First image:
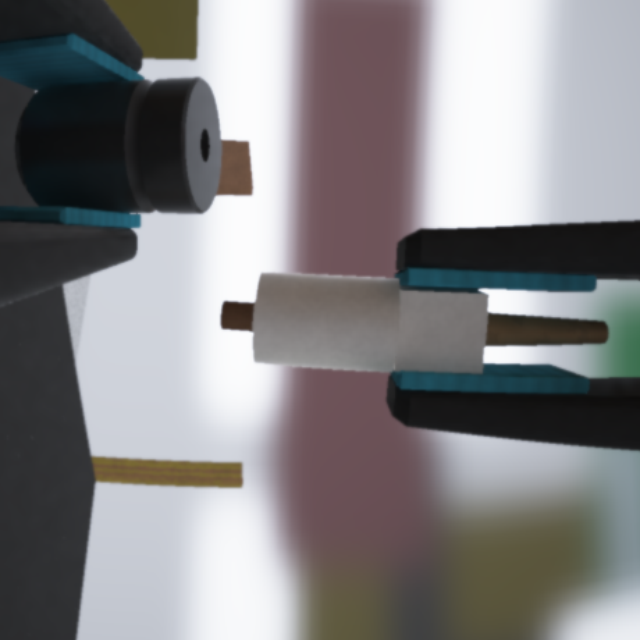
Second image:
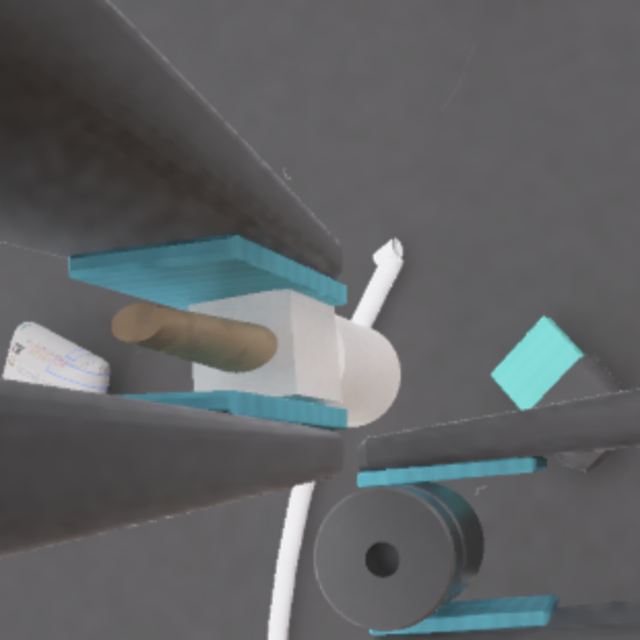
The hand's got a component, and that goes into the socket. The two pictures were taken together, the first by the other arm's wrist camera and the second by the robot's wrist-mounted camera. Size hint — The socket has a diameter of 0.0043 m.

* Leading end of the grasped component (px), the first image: (222, 314)
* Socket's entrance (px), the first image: (205, 145)
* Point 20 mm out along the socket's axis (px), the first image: (362, 144)
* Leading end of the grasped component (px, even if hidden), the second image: (366, 379)
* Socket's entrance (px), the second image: (382, 559)
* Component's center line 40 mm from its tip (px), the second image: (196, 337)
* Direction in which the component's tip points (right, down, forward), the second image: [0.39, 0.05, 0.92]
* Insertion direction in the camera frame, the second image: [0.32, 0.03, 0.95]
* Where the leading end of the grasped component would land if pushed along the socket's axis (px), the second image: (373, 381)
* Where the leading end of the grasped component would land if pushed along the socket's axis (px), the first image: (199, 313)

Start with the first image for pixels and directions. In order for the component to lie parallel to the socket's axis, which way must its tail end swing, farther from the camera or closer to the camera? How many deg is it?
Closer, 4°

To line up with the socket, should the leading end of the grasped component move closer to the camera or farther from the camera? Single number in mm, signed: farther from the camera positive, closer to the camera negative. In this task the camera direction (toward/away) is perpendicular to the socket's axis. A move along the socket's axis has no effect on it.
0.9

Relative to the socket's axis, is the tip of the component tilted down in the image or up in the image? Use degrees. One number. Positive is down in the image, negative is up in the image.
-1
